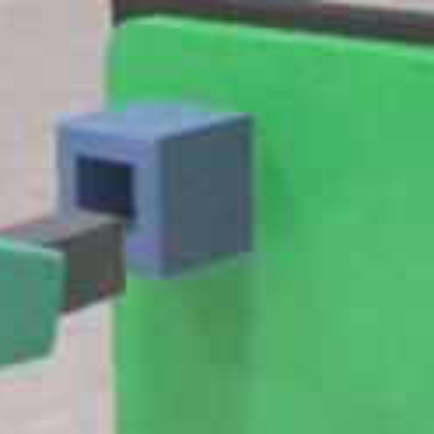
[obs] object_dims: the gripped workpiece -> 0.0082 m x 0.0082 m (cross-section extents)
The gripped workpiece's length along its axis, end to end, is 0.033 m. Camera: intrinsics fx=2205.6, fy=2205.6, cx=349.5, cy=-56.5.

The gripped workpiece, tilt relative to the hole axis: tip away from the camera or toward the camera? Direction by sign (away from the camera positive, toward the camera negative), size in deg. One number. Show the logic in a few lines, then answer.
If it were straight, the gripped workpiece would be seen about 47° from end-on
It's seen about 45° from end-on
Its tail end leans 47 - 45 = 2° toward the camera, so its tip points away from the camera
Answer: 2

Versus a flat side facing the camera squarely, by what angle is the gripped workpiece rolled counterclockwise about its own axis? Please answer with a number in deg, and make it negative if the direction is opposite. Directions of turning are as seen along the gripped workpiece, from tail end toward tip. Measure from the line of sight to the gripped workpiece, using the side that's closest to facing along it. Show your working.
Across its tip, its midline runs from [96, 212] to [99, 286]
Square to the camera, that would run from [85, 213] to [109, 285]
So it's rolled about 22° clockwise
Answer: -22

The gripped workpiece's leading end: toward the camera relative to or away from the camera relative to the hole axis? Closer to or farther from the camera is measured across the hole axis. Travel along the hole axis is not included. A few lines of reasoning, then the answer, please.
Tip at [97, 249], hole at [105, 199]
Gap along the axis ≈ 8.5 mm
Pushed straight in, it lands at [151, 232]
Its miss has a component of 35.8 px toward the camera
Scale that way ≈ 6.32 px/mm
Offset = 35.8 / 6.32 = 5.7 mm
Answer: Toward

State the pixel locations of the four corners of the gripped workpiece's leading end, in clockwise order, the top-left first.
[68, 207], [124, 217], [127, 291], [71, 280]

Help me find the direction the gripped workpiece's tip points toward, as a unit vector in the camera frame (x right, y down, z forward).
[0.59, -0.13, 0.80]
